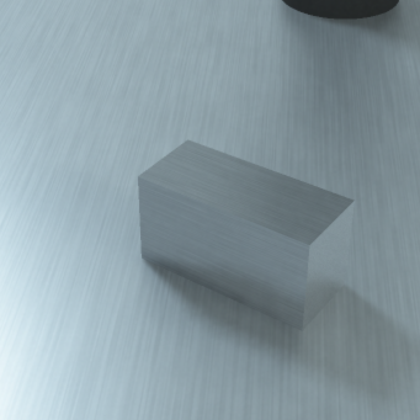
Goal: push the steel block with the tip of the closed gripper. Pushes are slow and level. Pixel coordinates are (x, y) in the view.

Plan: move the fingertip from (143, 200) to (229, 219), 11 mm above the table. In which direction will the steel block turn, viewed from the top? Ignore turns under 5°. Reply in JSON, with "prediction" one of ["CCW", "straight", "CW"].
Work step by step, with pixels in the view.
In the view, it goes mostly right.
The center of mass is at (242, 230). Projected to the push's height, it's at (241, 252).
The push's line passes above the center of mass.
Pushing right, above the center of mass, turns it clockwise.
Answer: {"prediction": "CW"}
